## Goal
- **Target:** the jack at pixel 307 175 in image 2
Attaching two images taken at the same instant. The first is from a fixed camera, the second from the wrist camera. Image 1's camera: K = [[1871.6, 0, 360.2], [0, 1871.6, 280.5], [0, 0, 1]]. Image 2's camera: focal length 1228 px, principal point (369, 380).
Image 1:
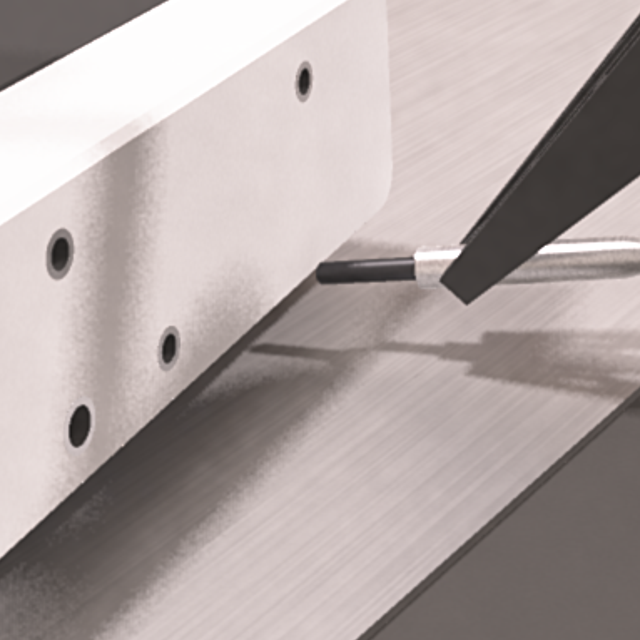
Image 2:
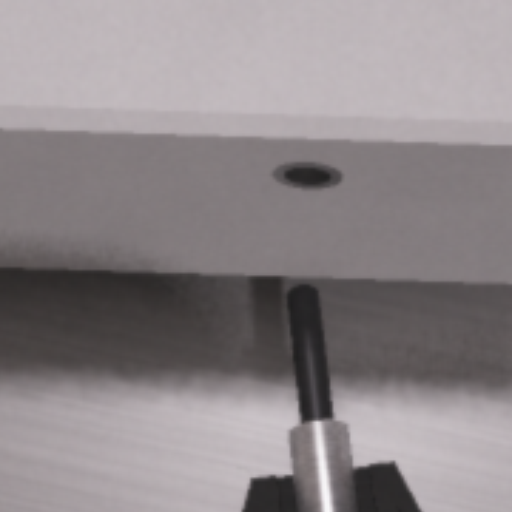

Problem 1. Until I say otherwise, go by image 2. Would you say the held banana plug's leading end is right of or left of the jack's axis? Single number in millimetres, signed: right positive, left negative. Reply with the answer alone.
-0.1
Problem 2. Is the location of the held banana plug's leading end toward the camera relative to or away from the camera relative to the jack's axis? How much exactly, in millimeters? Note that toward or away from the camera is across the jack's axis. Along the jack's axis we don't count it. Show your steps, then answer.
Image 2: tip at (302, 289), jack at (307, 175)
Image 1: tip at (318, 273), jack at (304, 81)
Let g be the gap along the axis, d the offset away from image 2's camera, and s the offset to the right in image 2
s ≈ -0.1 mm
In image 2 it looks 13.7 mm out along the axis: 0.93 g + 0.36 d = 13.7
In image 1 it looks 32.1 mm across the axis (down is positive): 0.96 d - 0.28 s = 32.1
Solving: g = 1.8 mm, d = 33.4 mm
Answer: Away, 33.4 mm
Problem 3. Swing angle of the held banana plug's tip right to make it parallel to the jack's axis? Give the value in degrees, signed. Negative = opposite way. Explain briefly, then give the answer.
Tip at (302, 289)
20 mm back along its center line: (320, 446)
If it were straight, that would be at (294, 451)
The difference has a component of 24.8 px right
At about 8.52 px/mm, that's 24.8 / 8.52 = 2.9 mm
Its rear end leans asin(2.9 / 20) = 8° that way, so its tip points left
Answer: 8
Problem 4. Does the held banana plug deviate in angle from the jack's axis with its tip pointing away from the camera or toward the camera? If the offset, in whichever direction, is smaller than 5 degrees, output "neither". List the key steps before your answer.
If it were straight, the held banana plug would be seen about 74° from end-on
It's seen about 66° from end-on
Its rear end leans 74 - 66 = 8° toward the camera, so its tip points away from the camera
Answer: Away
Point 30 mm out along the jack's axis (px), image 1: (476, 97)
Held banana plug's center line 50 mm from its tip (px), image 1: (611, 257)
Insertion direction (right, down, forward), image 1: [-0.92, -0.12, 0.38]
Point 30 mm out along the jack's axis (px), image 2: (294, 488)
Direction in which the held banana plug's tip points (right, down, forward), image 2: [-0.12, -0.94, 0.32]
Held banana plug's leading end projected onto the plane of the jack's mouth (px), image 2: (302, 276)
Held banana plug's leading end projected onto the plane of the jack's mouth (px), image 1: (309, 272)
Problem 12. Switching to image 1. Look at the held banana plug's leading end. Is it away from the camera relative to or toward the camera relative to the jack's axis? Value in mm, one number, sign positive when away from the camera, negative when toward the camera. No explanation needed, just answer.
11.0
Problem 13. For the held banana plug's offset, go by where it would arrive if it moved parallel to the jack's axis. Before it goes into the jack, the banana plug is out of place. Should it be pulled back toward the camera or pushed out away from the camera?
Pulled back
